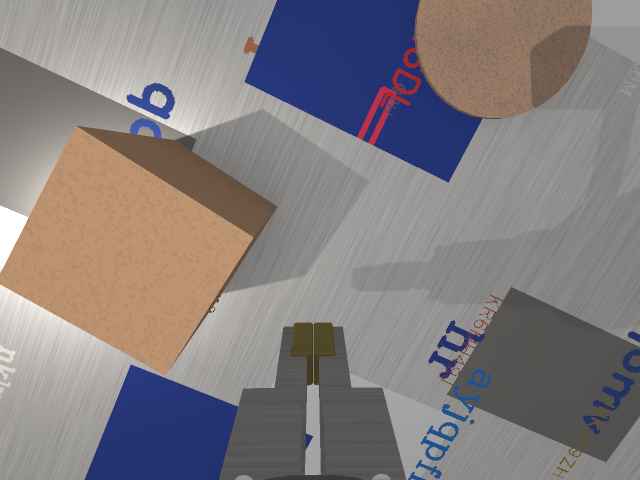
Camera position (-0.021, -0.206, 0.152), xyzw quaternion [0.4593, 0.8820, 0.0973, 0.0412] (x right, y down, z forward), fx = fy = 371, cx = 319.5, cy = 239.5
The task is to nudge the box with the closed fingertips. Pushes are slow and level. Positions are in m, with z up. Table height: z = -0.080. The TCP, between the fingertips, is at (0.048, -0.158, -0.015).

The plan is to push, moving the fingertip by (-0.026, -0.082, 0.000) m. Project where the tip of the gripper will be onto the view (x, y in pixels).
(197, 196)

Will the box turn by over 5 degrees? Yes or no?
Yes
